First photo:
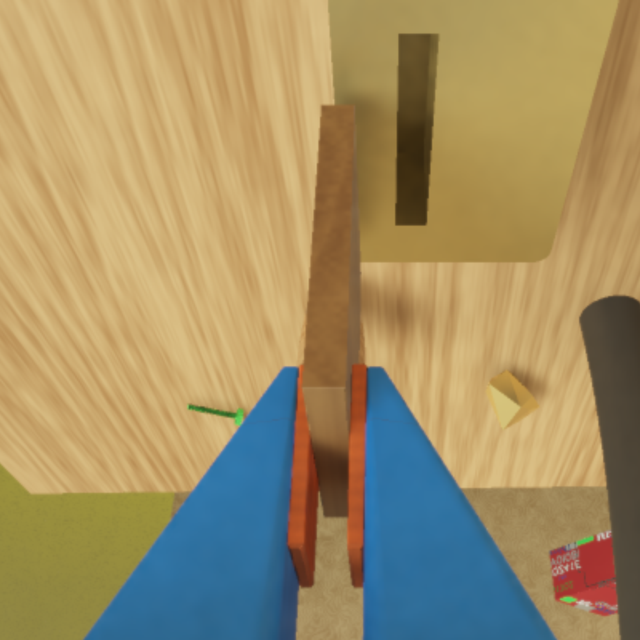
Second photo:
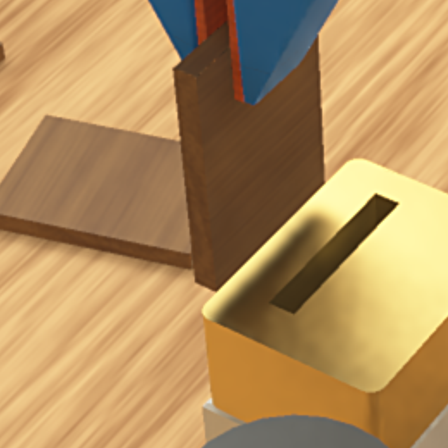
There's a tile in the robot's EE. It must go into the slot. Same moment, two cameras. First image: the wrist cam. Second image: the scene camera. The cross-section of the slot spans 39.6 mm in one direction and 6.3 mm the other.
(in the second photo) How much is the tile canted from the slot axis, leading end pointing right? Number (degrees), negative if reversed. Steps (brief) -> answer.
Leading end at (261, 233)
30 mm back along its center line: (253, 120)
If it were straight, that would be at (253, 120)
The difference has a component of 0.0 px right
At about 5.11 px/mm, that's 0.0 / 5.11 = 0.0 mm
Its tail end leans asin(0.0 / 30) = 0° that way
Answer: 0
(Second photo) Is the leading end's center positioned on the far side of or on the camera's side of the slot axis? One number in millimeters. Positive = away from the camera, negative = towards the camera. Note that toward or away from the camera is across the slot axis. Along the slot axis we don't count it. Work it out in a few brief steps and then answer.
The second photo: leading end at (261, 233), slot at (335, 251)
The first photo: leading end at (343, 198), slot at (414, 142)
Let g be the gap along the axis, d the offset away from the second photo's camera, and s the offset to the right in the second photo
s ≈ -15.0 mm
In the second photo it looks 4.5 mm out along the axis: 0.73 g + 0.68 d + 0.01 s = 4.5
In the first photo it looks 9.0 mm out along the axis: 0.61 g - 0.66 d - 0.43 s = 9.0
Solving: g = 5.4 mm, d = 1.1 mm
Answer: +1.1
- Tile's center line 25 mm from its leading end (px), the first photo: (339, 303)
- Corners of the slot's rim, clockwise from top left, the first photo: (398, 33), (439, 33), (426, 225), (395, 225)
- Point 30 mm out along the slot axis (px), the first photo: (418, 268)
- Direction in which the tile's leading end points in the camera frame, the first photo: [0.00, -0.86, 0.51]
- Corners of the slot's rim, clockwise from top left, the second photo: (375, 192), (400, 203), (294, 314), (268, 302)
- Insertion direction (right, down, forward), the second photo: [0.01, 0.72, 0.69]
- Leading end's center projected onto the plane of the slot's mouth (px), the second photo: (263, 252)
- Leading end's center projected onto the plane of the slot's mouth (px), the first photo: (344, 178)
